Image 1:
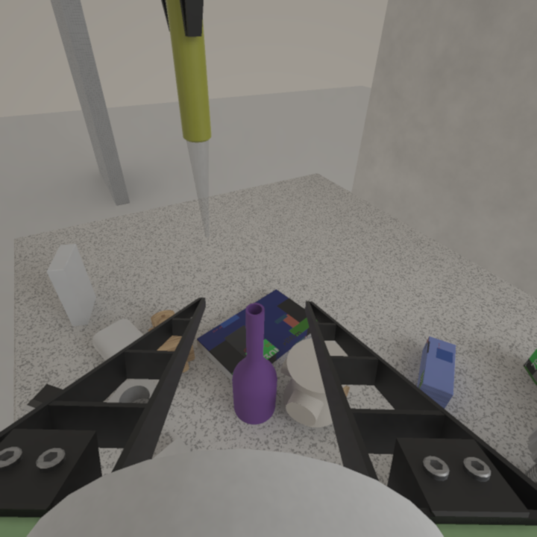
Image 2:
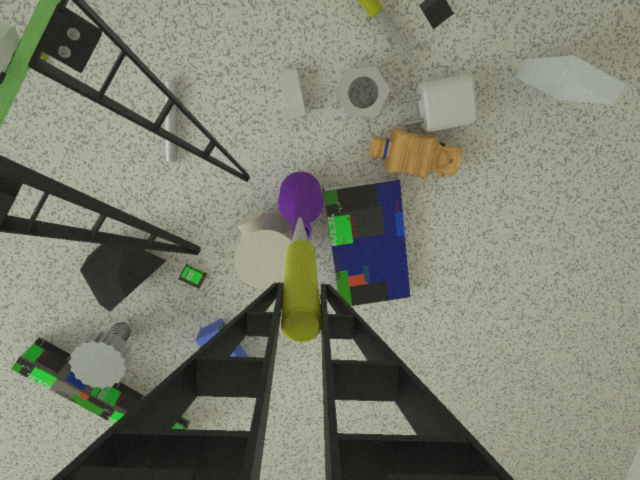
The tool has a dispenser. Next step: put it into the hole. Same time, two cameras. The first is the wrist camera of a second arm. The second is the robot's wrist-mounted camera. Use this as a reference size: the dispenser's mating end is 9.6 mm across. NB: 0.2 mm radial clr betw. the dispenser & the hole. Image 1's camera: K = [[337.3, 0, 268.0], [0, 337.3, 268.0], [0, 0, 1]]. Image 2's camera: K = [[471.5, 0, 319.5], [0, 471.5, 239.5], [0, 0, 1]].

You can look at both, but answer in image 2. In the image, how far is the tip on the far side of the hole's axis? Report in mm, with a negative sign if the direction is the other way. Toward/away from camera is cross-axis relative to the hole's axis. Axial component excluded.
-31
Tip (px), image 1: [207, 236]
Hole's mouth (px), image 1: [255, 309]
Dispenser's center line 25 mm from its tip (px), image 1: [202, 191]
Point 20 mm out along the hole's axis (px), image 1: [255, 287]
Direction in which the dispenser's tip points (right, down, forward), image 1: [-0.03, 0.79, 0.61]
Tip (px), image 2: [300, 219]
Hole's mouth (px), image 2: [301, 233]
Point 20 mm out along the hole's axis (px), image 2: [301, 243]
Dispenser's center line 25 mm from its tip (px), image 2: [300, 234]
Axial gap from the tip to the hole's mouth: 70 mm
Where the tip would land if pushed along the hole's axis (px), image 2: [299, 188]
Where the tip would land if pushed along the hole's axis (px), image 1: [216, 329]
